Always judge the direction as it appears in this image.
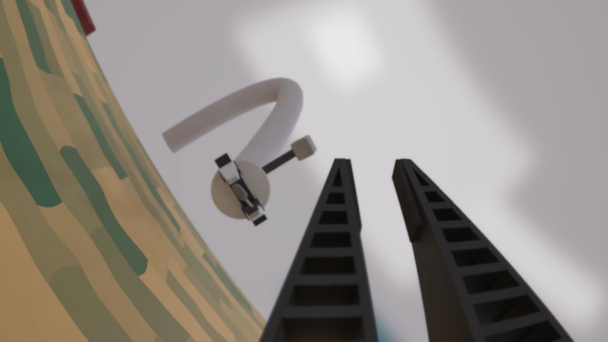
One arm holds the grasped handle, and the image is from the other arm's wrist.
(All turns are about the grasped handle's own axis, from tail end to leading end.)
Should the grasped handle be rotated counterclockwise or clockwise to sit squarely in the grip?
clockwise
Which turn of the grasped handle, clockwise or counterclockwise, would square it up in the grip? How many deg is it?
9 deg clockwise
